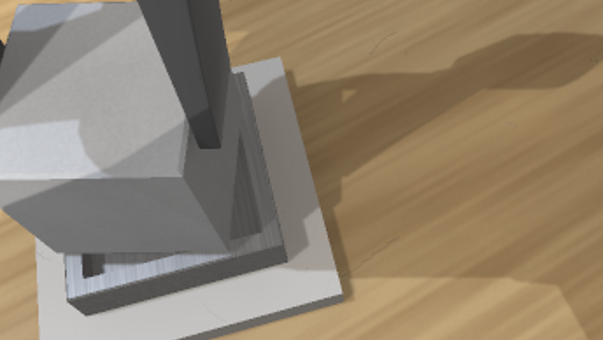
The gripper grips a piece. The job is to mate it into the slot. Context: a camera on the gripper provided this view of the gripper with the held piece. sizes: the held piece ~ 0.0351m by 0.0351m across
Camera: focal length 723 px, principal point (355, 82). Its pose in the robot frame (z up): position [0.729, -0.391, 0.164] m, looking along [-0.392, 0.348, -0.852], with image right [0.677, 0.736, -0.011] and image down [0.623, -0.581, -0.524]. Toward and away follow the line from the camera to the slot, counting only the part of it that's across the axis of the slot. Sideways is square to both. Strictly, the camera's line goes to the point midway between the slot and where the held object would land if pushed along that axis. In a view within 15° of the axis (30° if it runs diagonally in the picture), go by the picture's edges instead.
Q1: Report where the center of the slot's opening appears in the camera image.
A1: (162, 175)
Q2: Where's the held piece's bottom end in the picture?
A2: (155, 173)
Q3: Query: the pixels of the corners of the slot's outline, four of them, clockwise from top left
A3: (71, 123), (231, 86), (262, 232), (83, 279)
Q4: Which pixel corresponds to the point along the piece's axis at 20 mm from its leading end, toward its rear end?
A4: (126, 131)
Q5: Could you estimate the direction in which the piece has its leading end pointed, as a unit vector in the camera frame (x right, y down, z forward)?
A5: [0.04, 0.52, 0.86]
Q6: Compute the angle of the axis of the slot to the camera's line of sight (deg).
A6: 28.5°
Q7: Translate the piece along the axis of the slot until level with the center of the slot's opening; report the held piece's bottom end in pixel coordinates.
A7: (157, 177)
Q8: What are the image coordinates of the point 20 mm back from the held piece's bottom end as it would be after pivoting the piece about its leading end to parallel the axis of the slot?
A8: (129, 130)
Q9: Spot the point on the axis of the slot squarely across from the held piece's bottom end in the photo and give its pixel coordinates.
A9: (160, 172)
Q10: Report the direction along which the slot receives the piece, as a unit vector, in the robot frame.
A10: [0.00, 0.00, -1.00]
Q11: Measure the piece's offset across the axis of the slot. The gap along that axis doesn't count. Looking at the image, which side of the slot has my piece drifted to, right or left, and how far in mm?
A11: Left, 1 mm
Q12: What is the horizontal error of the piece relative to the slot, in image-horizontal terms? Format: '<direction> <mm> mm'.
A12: left 1 mm
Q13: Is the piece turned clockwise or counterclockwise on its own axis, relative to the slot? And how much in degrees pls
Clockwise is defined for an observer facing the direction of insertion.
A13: Clockwise, 15.3°
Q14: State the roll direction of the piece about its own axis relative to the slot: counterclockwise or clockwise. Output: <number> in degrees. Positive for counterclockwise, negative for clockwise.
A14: -15.3
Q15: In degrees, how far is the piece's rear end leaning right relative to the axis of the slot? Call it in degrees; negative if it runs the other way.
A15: -1.8
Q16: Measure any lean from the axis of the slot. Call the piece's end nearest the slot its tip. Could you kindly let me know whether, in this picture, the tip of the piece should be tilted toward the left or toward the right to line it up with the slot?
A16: The tip should be tilted toward the left.
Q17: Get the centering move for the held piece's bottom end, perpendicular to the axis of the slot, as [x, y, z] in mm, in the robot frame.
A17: [0.5, 1.1, 0.0]
